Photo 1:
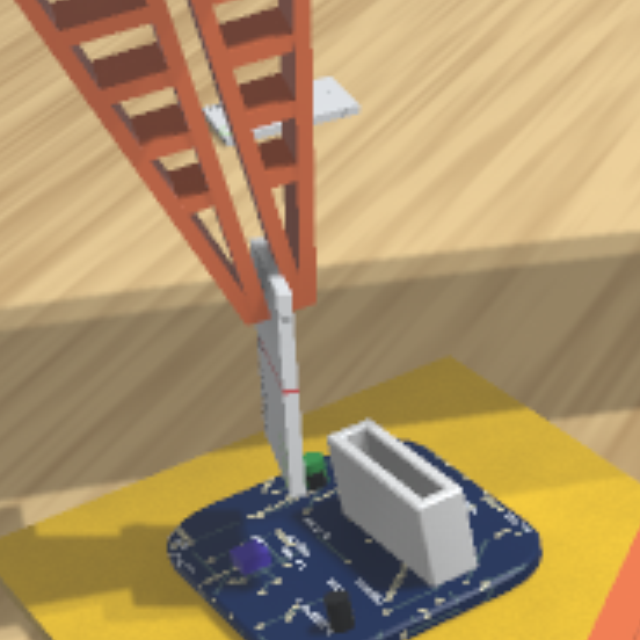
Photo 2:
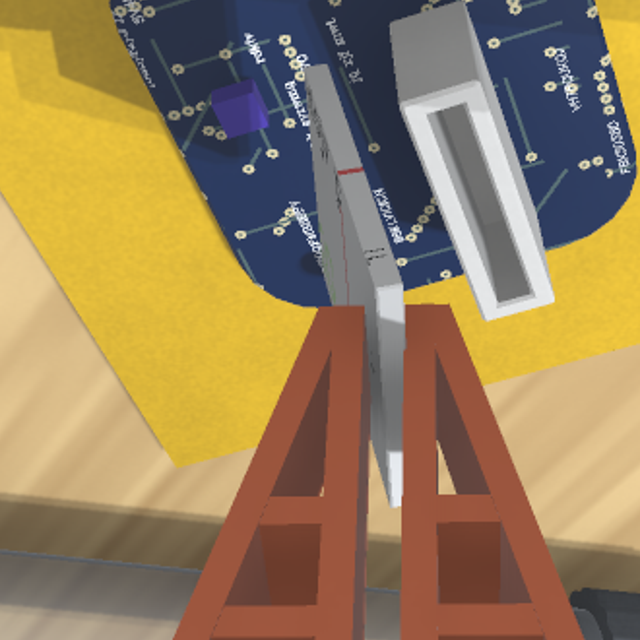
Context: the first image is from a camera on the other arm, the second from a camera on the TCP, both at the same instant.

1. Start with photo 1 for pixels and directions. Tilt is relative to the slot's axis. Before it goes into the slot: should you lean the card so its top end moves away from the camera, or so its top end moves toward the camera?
toward
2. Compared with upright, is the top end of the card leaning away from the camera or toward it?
away
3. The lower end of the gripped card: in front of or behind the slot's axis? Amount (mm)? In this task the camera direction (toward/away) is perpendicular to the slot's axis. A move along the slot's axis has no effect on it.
Behind, 5.3 mm
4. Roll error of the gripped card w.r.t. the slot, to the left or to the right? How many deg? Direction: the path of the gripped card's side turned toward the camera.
Left, 15°
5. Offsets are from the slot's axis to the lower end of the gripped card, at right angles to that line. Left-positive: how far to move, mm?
-15.4 mm
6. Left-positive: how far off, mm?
15.4 mm
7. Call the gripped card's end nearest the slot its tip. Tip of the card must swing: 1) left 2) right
2
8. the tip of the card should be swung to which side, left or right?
right
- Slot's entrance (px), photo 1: (392, 461)
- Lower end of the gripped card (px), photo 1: (284, 463)
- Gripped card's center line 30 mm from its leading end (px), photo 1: (270, 276)
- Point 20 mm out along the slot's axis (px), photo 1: (367, 343)
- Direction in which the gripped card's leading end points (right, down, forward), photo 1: [-0.03, 0.93, 0.38]
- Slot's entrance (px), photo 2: (481, 211)
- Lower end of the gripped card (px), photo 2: (324, 173)
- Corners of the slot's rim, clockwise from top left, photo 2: (426, 116), (463, 105), (531, 296), (498, 305)
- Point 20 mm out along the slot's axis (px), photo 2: (507, 355)
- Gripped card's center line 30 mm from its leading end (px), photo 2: (391, 387)
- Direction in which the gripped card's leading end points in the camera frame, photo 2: [-0.19, -0.62, 0.76]
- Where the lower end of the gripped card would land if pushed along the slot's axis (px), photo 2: (324, 168)
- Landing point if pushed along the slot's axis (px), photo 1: (285, 467)
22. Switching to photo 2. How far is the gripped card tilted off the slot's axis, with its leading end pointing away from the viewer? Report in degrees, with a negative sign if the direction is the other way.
2
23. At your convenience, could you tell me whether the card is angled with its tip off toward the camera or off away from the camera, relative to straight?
Away
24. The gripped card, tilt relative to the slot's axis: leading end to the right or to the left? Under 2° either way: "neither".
Left
